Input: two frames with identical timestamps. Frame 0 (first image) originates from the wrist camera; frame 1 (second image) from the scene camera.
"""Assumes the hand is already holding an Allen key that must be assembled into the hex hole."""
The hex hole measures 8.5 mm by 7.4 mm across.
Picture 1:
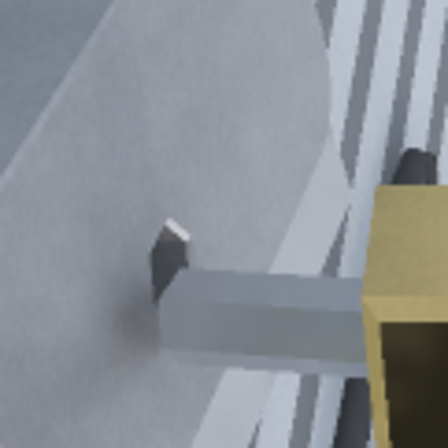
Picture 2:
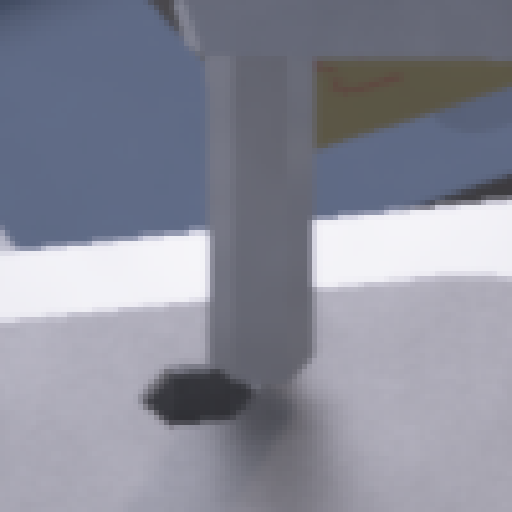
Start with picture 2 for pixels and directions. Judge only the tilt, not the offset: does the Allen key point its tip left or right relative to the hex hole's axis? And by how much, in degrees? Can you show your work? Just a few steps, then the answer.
Tip at (261, 362)
20 mm back along its center line: (260, 136)
If it were straight, that would be at (233, 138)
The difference has a component of 27.0 px right
At about 13.46 px/mm, that's 27.0 / 13.46 = 2.0 mm
Its tail end leans asin(2.0 / 20) = 6° that way, so its tip points left
Final answer: 6 degrees left

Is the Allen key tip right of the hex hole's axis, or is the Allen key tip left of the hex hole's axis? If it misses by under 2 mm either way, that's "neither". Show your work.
Tip at (261, 362), hex hole at (199, 392)
Gap along the axis ≈ 1.9 mm
Pushed straight in, it lands at (264, 383)
Its miss has a component of 65.8 px right
Scale that way ≈ 13.24 px/mm
Offset = 65.8 / 13.24 = 5.0 mm
Final answer: right

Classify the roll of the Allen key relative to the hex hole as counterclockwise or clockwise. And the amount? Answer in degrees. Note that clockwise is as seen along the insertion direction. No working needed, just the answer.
2 degrees clockwise

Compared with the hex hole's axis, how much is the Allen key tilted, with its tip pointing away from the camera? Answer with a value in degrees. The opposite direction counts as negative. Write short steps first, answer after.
Tip at (261, 362)
20 mm back along its center line: (260, 136)
If it were straight, that would be at (233, 138)
The difference has a component of 0.0 px farther from the camera
At about 7.07 px/mm, that's 0.0 / 7.07 = 0.0 mm
Its tail end leans asin(0.0 / 20) = 0° that way
Final answer: 0
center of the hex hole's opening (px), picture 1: (174, 273)
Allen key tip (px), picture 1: (176, 316)
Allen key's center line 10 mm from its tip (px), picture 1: (286, 323)
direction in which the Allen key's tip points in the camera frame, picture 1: [-0.95, -0.06, 0.31]
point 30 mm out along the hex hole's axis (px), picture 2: (155, 54)
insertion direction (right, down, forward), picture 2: [0.10, 0.88, 0.47]
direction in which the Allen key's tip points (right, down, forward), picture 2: [0.00, 0.89, 0.46]
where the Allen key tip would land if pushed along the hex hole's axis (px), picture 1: (156, 316)
